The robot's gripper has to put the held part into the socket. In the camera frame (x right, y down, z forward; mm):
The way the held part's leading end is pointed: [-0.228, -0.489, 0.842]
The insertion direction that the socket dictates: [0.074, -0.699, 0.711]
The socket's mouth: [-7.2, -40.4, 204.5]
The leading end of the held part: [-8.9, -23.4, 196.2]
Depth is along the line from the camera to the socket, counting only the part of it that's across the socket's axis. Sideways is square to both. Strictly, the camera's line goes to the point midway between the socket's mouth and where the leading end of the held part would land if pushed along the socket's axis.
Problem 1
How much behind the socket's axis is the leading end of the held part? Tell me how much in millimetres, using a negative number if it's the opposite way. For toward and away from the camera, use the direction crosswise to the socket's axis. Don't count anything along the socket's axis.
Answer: 6.3
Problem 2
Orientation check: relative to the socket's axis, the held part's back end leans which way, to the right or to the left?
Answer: Right
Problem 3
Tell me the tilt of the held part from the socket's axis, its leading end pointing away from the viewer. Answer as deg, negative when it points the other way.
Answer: 17
